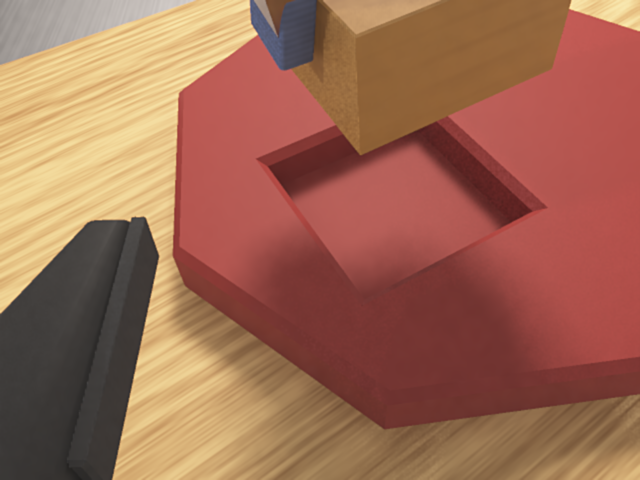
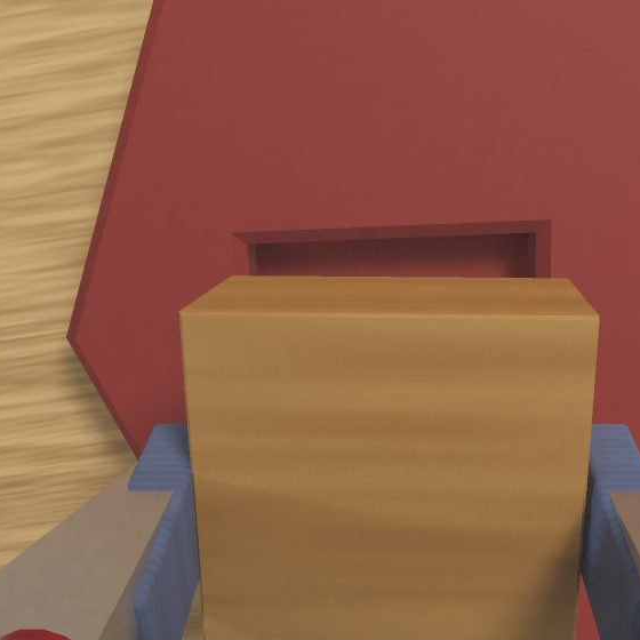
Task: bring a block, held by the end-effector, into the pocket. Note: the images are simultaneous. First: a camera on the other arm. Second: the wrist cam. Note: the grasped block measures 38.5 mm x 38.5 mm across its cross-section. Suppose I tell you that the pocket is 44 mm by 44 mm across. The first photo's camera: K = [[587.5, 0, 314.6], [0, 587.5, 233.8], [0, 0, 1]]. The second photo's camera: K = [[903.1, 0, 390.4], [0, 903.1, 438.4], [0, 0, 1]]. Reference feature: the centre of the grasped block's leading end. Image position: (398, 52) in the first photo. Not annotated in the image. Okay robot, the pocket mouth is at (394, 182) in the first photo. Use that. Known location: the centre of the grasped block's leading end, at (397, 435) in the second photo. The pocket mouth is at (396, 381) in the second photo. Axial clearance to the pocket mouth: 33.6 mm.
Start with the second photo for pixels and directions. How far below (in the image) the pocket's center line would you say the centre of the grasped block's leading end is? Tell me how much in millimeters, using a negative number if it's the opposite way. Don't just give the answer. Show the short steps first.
Leading end at (397, 435), pocket at (396, 381)
Gap along the axis ≈ 33.6 mm
Pushed straight in, it lands at (396, 368)
Its miss has a component of 12.8 px up in the image
Scale that way ≈ 6.17 px/mm
Offset = 12.8 / 6.17 = 2.1 mm
Final answer: -2.1
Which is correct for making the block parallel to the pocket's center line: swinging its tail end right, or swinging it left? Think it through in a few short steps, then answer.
Leading end at (397, 435)
20 mm back along its center line: (388, 498)
If it were straight, that would be at (399, 497)
The difference has a component of 10.9 px left
At about 9.93 px/mm, that's 10.9 / 9.93 = 1.1 mm
Its tail end leans asin(1.1 / 20) = 3° that way, so its leading end points right
Final answer: Right
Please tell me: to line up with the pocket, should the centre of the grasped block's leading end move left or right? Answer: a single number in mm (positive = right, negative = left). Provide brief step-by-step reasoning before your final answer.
Leading end at (397, 435), pocket at (396, 381)
Gap along the axis ≈ 33.6 mm
Pushed straight in, it lands at (396, 368)
Its miss has a component of 0.4 px left
Scale that way ≈ 6.35 px/mm
Offset = 0.4 / 6.35 = 0.1 mm
Final answer: 0.1
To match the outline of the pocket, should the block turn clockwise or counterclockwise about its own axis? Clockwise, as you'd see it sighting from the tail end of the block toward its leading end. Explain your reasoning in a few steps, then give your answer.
Across its leading end, its midline runs from (241, 432) to (557, 438)
Matched to the pocket, that would run from (241, 438) to (557, 432)
So it's rolled about 2° clockwise
Final answer: Counterclockwise
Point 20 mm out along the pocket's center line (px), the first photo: (400, 114)
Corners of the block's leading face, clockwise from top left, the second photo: (232, 275), (567, 277), (548, 581), (249, 573)
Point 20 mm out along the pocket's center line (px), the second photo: (397, 418)
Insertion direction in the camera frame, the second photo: [0.00, -0.31, 0.95]
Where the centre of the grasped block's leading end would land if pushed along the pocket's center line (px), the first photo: (389, 176)
